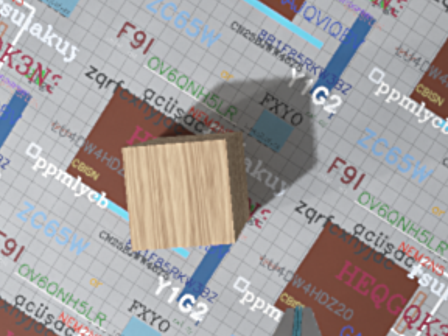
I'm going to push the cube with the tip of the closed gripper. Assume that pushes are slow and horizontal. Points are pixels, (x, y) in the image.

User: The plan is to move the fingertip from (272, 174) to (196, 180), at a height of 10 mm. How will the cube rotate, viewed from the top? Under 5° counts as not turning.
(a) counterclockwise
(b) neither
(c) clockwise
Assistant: b

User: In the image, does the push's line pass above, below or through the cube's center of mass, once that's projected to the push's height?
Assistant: Through it

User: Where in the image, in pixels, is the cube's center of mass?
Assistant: (192, 185)

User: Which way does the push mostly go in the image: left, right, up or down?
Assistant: left
